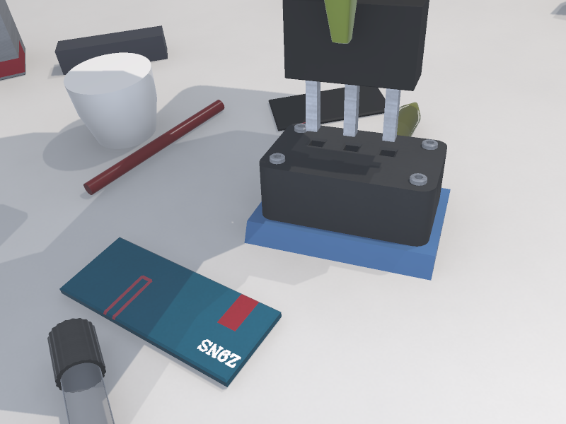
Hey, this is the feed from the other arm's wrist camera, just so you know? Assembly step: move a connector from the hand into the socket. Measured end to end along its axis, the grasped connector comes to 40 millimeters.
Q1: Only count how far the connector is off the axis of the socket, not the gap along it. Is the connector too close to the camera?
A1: Yes.
